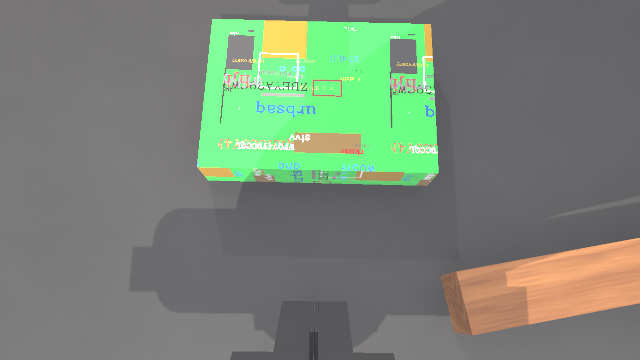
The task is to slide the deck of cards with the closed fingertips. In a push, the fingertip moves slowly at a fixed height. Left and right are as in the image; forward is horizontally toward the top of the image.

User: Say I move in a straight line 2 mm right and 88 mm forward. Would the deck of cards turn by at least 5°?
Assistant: No.

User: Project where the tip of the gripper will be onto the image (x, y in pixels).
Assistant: [318, 105]

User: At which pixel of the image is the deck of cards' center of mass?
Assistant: [319, 102]

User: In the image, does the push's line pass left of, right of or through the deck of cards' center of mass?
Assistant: Through it
